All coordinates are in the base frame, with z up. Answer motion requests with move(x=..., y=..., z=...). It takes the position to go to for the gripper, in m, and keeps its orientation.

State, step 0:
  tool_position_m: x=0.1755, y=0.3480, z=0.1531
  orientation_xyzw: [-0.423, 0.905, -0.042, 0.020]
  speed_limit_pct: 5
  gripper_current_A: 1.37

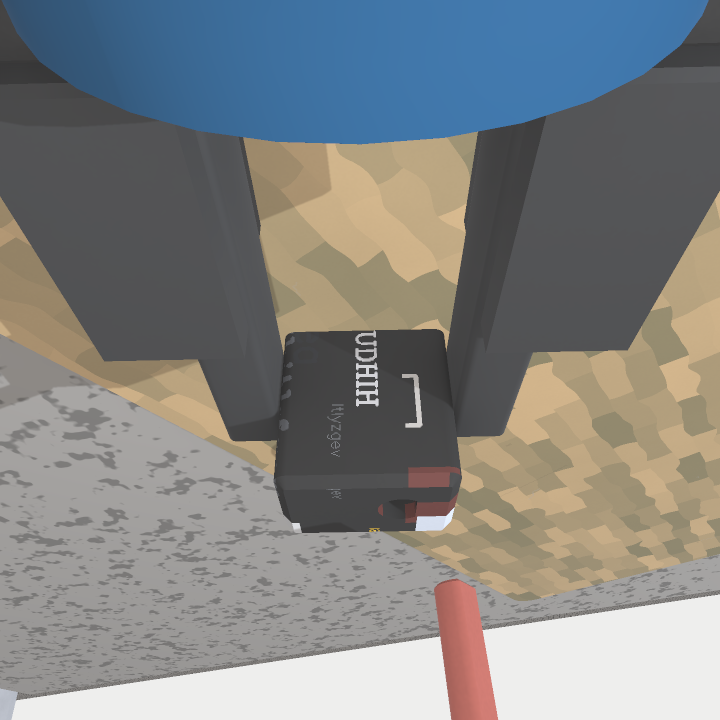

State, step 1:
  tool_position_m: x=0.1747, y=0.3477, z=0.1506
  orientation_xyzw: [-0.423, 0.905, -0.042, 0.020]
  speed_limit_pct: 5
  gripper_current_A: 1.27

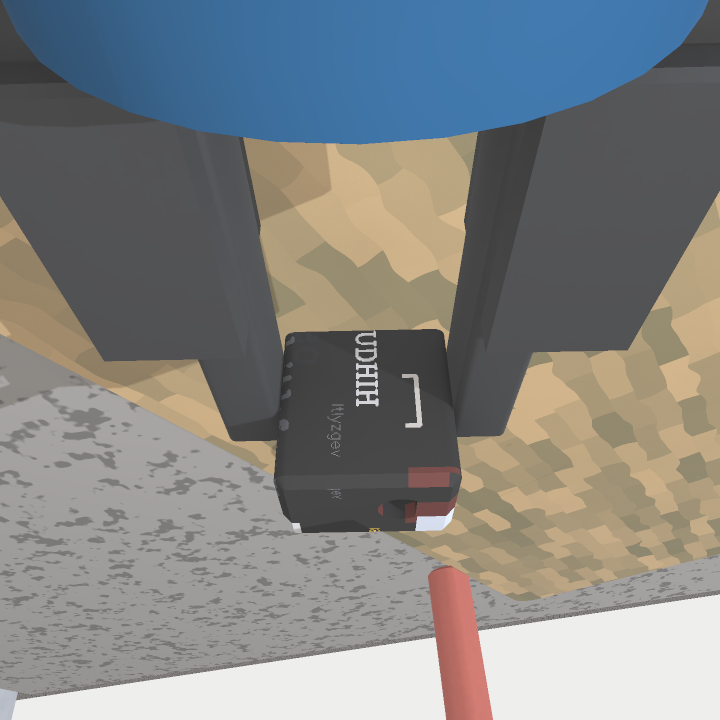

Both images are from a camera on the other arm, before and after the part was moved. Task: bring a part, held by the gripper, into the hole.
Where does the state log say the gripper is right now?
x=0.1747, y=0.3477, z=0.1506
